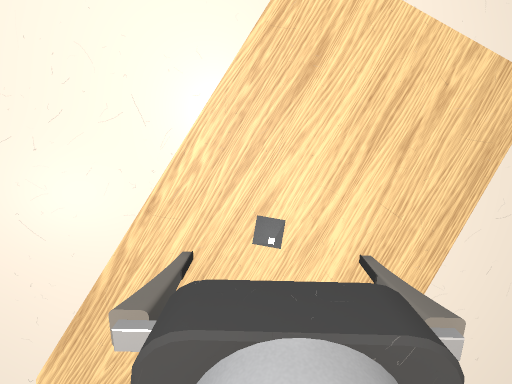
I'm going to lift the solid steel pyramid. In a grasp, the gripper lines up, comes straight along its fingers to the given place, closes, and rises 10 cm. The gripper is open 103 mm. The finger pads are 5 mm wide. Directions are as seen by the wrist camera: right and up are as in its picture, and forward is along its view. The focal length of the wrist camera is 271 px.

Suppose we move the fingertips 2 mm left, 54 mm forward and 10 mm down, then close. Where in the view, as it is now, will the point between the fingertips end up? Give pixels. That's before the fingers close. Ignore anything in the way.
(268, 252)

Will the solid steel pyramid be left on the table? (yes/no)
yes

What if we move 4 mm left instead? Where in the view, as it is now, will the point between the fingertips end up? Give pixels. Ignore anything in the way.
(270, 256)

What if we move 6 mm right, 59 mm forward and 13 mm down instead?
(278, 255)

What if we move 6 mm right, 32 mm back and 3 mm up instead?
(293, 265)

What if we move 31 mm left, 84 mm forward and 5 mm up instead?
(236, 230)
